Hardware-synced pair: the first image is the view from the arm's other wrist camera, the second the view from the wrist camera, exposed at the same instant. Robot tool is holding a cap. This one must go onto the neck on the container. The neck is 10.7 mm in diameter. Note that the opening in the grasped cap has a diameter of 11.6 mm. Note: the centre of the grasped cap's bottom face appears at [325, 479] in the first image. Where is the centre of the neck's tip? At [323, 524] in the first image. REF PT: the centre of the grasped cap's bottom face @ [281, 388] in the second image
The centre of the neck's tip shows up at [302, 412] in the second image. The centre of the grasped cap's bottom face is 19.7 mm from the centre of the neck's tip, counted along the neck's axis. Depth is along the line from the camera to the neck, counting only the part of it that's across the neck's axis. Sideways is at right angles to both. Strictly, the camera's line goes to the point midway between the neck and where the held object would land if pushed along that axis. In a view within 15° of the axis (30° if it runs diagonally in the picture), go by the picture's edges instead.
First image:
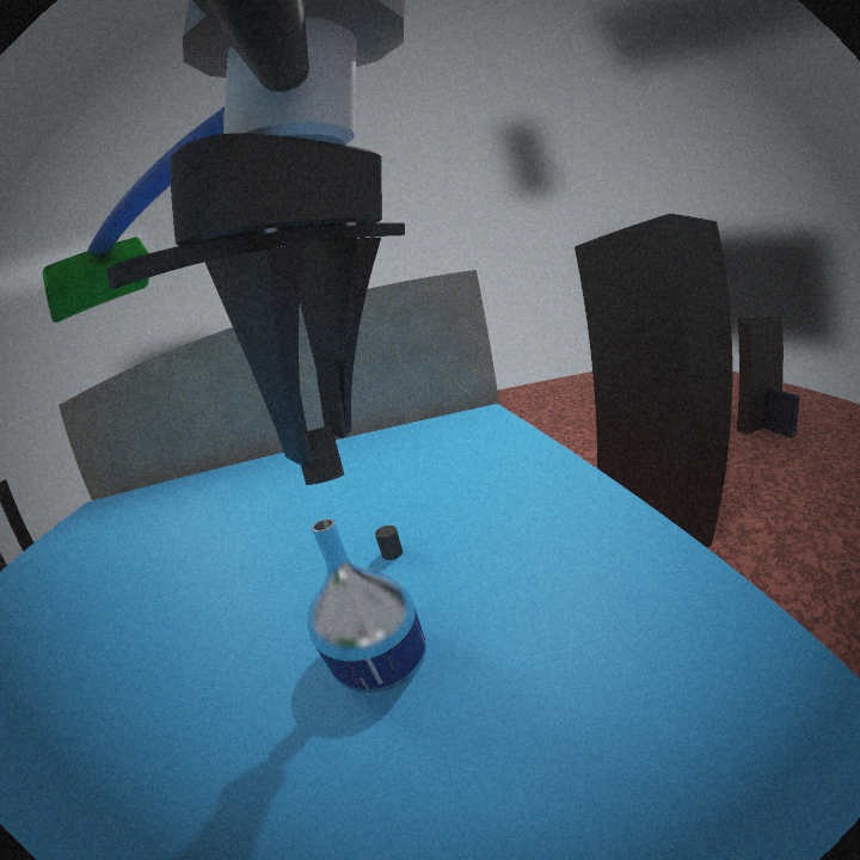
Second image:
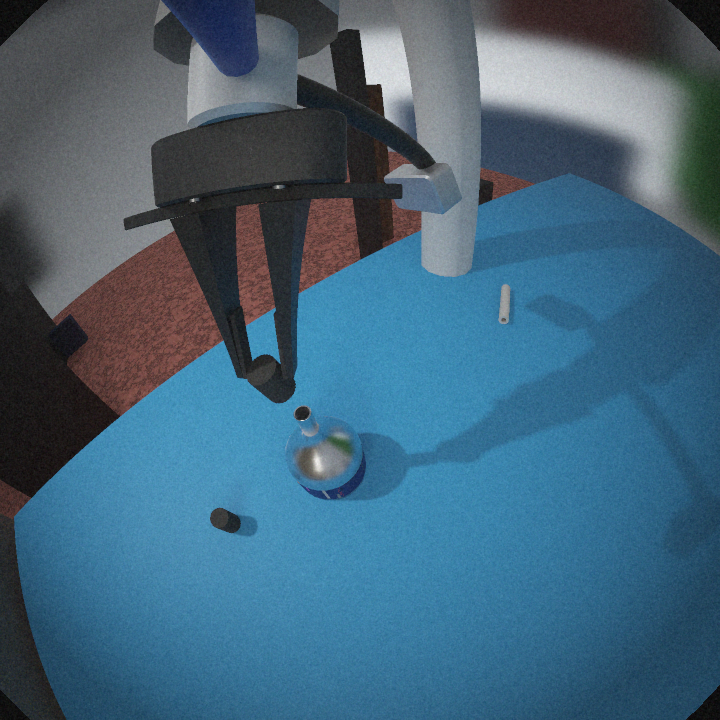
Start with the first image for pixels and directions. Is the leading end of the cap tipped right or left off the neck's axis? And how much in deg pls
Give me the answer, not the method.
Left, 3 degrees
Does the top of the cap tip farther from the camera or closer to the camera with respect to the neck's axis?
Farther
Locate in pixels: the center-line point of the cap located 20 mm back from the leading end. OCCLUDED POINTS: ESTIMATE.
[313, 433]
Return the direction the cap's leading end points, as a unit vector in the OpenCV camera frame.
[0.23, 0.97, 0.09]
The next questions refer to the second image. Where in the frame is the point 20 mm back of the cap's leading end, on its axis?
[262, 371]
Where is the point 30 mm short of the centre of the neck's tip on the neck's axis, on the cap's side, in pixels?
[286, 381]
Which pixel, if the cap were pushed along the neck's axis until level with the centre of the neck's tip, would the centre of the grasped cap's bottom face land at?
[292, 408]
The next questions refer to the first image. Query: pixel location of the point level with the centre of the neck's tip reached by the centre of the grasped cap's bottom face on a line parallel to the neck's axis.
[338, 518]
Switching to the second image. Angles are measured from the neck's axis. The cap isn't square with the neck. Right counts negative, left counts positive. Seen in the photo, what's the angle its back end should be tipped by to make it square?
-12°
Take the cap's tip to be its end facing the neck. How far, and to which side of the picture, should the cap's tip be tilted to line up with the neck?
12° to the left
